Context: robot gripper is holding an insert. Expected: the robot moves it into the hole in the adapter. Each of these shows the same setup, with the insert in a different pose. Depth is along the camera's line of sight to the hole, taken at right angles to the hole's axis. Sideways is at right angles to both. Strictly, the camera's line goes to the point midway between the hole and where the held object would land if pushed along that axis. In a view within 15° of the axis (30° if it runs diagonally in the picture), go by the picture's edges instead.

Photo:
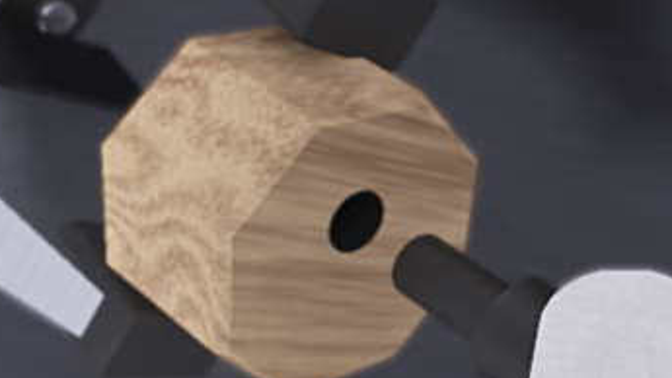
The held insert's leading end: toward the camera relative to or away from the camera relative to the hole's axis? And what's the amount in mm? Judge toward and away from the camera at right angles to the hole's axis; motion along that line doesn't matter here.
0.0 mm
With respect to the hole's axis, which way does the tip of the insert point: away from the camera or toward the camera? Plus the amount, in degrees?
0 degrees
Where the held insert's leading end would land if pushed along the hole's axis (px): [356, 222]

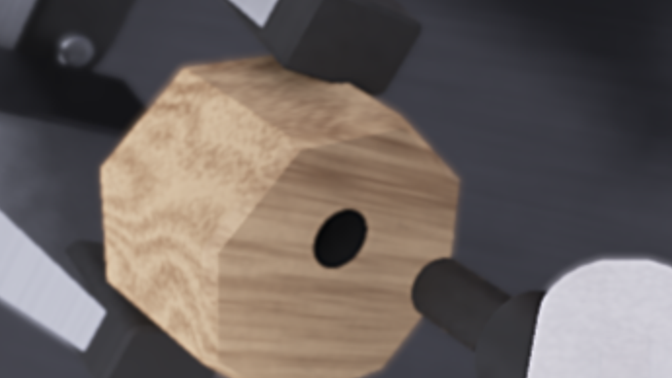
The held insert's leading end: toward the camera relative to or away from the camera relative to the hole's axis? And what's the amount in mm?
Away, 0.9 mm
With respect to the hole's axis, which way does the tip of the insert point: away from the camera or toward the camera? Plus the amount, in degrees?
Away, 7 degrees
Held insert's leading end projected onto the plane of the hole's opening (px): [355, 230]

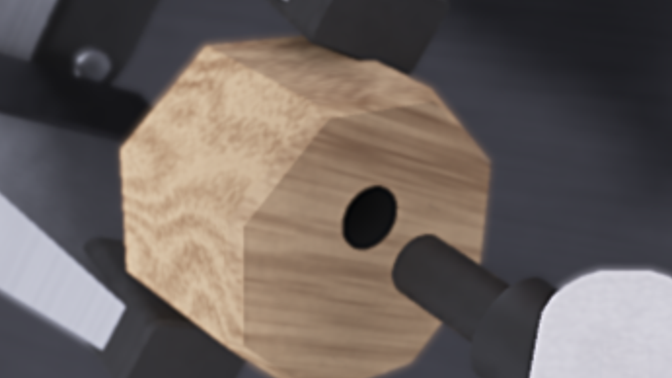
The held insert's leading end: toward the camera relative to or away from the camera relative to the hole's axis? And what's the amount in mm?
Toward, 0.1 mm
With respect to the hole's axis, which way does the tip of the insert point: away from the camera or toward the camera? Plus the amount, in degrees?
Toward, 4 degrees
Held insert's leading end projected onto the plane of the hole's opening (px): [361, 229]

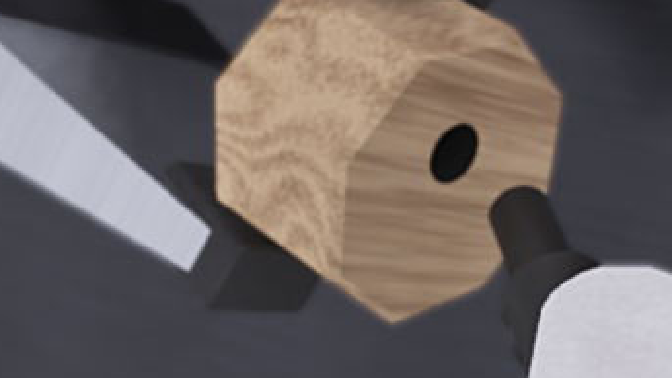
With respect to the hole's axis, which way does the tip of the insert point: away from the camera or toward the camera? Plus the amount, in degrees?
Away, 21 degrees
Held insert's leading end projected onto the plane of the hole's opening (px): [448, 166]

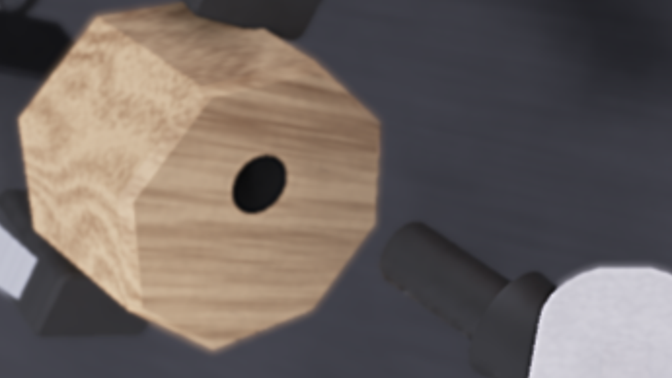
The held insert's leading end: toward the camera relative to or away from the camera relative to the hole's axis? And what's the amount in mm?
Toward, 4.3 mm
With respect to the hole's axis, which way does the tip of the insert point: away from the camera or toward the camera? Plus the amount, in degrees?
Toward, 7 degrees
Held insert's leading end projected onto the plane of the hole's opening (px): [247, 143]

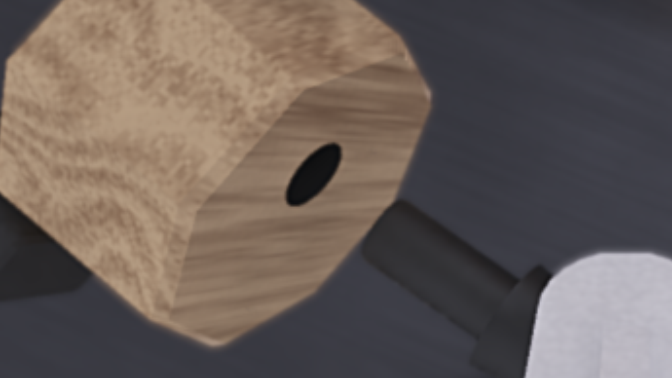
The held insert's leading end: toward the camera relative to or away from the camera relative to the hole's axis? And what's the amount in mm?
Toward, 0.1 mm
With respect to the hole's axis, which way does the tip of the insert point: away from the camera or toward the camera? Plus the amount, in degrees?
Toward, 4 degrees
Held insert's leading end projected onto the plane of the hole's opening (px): [315, 173]

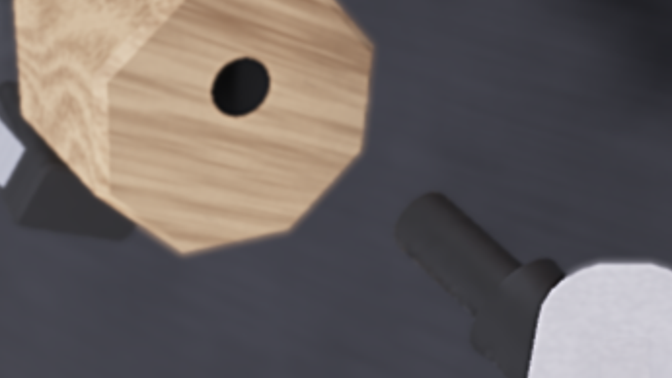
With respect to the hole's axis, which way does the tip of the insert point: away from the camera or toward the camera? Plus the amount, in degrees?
Toward, 11 degrees
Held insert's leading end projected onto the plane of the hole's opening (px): [249, 74]
